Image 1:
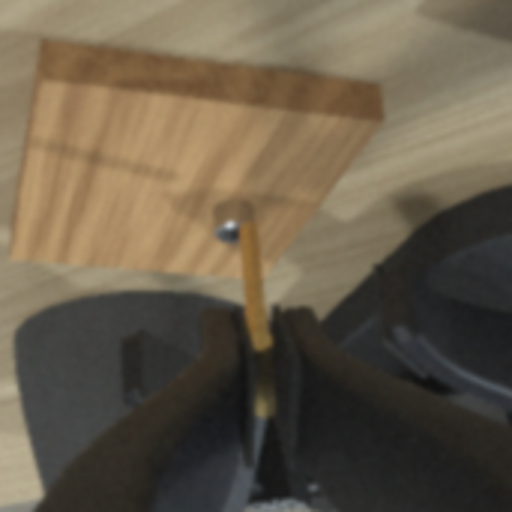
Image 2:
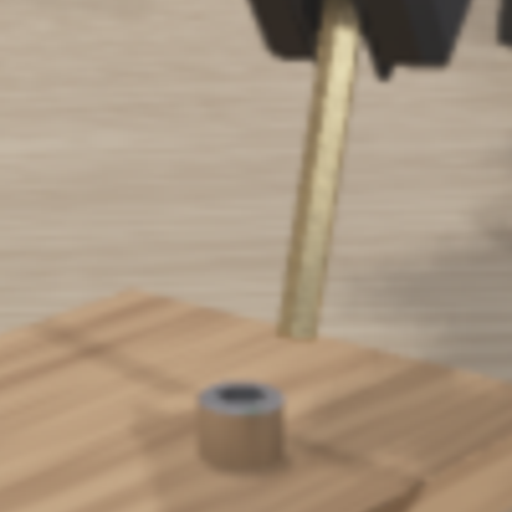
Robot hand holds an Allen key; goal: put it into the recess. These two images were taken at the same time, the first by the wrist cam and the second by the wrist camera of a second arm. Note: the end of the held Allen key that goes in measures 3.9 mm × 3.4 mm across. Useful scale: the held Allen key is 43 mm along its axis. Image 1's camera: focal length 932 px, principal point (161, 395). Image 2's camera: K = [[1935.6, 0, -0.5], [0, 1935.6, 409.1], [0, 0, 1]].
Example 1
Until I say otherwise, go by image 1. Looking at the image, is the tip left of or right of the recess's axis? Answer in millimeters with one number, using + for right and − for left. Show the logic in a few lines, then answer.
Tip at (248, 228), recess at (234, 235)
Gap along the axis ≈ 3.1 mm
Pushed straight in, it lands at (247, 214)
Its miss has a component of 13.9 px right
Scale that way ≈ 5.25 px/mm
Offset = 13.9 / 5.25 = 2.6 mm
Final answer: +2.6
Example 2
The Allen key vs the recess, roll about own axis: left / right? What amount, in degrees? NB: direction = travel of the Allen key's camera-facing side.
Hard to tell from this view: somewhere between 56° left and 5° right. I'd look again from closer, or from another side.
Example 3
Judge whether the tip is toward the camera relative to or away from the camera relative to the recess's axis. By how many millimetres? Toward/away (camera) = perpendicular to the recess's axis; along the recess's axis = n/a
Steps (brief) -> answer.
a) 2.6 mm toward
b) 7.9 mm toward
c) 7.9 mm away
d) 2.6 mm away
Image 1: tip at (248, 228), recess at (234, 235)
Image 2: tip at (295, 340), recess at (241, 394)
Let g be the gap along the axis, d the offset away from image 1's camera, and s the offset to the right in image 1
s ≈ 2.6 mm
In image 1 it looks -1.0 mm out along the axis: 0.88 g + 0.47 d = -1.0
In image 2 it looks 5.2 mm out along the axis: 0.94 g - 0.33 d - 0.11 s = 5.2
Solving: g = 3.1 mm, d = -7.9 mm
Final answer: b
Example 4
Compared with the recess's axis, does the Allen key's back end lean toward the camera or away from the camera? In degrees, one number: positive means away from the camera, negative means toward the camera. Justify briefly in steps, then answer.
If it were straight, the Allen key would be seen about 62° from end-on
It's seen about 41° from end-on
Its back end leans 62 - 41 = 21° toward the camera, so its tip points away from the camera
Final answer: -21
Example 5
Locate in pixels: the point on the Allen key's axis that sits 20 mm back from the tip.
(255, 306)
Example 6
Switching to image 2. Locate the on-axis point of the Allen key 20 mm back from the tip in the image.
(327, 128)
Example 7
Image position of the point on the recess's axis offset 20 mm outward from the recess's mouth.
(245, 181)
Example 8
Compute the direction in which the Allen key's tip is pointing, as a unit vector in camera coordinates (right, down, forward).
[-0.14, 0.99, 0.04]
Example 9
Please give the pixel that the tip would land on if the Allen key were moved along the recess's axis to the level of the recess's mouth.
(295, 370)
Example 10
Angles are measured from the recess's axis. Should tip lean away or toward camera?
away
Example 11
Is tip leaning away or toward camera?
toward
